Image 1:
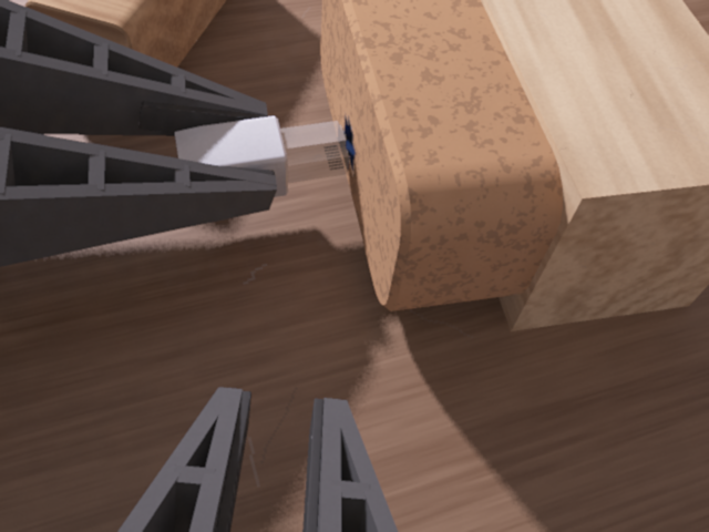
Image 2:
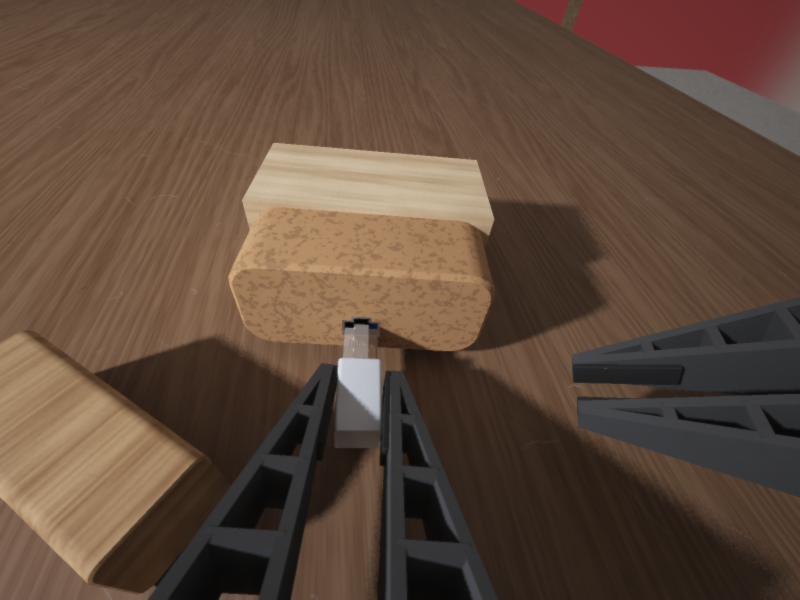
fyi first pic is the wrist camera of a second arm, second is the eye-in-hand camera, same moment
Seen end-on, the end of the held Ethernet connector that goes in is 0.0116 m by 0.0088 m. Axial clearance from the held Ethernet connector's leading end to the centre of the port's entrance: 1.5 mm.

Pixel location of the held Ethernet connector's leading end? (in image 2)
(360, 333)
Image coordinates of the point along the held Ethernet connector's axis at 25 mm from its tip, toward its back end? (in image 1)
(241, 162)
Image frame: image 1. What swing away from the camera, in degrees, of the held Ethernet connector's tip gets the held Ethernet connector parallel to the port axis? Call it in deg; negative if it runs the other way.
-1
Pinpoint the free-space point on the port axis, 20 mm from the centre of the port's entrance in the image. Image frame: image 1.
(267, 151)
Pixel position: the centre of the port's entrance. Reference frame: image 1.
(349, 144)
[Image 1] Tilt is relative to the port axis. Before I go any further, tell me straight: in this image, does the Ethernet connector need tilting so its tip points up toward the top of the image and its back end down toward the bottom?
No
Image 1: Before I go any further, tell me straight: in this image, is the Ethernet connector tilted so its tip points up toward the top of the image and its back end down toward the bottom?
Yes
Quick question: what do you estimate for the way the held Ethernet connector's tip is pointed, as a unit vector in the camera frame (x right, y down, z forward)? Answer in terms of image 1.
[0.97, -0.17, 0.18]
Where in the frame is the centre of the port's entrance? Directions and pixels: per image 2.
(361, 328)
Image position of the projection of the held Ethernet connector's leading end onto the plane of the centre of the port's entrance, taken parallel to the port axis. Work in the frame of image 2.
(360, 330)
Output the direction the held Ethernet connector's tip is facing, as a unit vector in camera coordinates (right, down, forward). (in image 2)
[-0.05, -0.75, 0.66]
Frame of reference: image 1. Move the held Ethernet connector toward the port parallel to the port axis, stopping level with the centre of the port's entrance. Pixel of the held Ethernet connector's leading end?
(349, 146)
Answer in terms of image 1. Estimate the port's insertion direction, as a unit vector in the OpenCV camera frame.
[0.98, -0.12, 0.17]
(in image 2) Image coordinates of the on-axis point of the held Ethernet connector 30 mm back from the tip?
(358, 411)
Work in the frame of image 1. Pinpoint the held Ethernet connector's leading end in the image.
(343, 147)
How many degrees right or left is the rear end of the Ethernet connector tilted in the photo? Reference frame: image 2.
3° right.
